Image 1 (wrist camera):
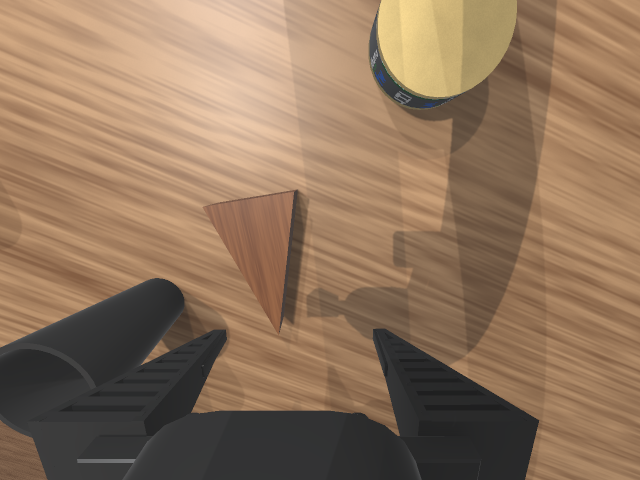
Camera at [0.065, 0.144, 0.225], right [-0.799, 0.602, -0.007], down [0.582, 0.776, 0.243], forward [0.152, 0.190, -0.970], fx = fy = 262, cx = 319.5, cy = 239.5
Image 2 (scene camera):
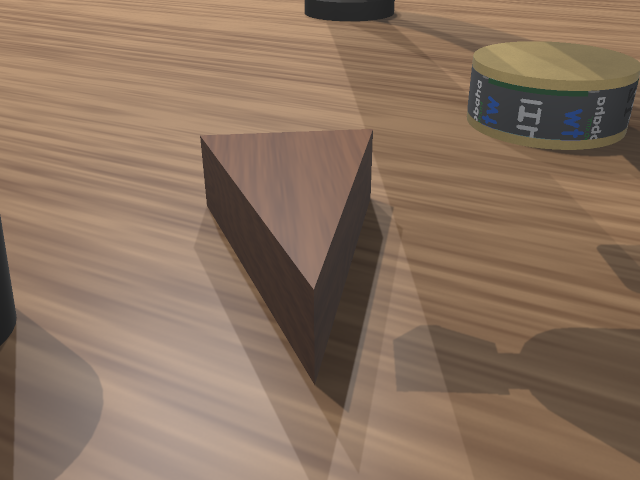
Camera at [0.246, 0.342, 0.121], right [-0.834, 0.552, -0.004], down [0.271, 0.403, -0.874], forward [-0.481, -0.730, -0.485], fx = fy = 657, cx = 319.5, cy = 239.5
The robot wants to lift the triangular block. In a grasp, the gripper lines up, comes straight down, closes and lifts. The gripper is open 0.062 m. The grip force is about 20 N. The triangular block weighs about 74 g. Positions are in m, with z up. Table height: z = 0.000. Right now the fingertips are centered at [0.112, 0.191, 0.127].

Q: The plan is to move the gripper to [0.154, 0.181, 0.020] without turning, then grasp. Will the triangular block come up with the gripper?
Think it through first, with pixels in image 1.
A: Open fingertips: [226, 276] and [300, 276]
Their height above the table: 0.020 m
Way in: clear.
The fingers overlap it by 0.011 m from their tips.
Width at the pads: 0.030 m
Once gripped, the pads press on it about 15° from head-on.
Weight: about 74 g
Center of mass: [263, 243], 0.028 m horizontally from the middle of where it's gripped
The pads can hold that.
Answer: Yes.

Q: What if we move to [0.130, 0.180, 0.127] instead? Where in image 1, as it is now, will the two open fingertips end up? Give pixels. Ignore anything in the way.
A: [177, 338] and [322, 337]

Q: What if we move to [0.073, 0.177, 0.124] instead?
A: [277, 256] and [431, 255]
